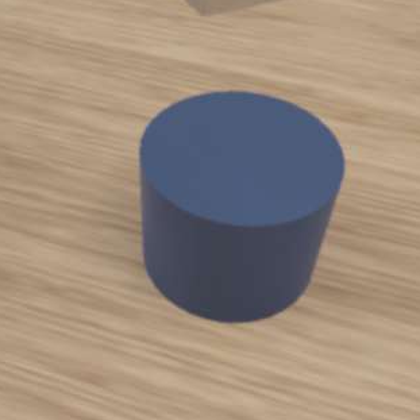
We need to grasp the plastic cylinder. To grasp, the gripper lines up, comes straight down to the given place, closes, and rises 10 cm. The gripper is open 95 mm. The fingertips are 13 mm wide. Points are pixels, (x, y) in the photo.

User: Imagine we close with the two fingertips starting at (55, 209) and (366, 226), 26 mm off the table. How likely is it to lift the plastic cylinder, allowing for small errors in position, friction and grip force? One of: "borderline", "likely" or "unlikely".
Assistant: likely
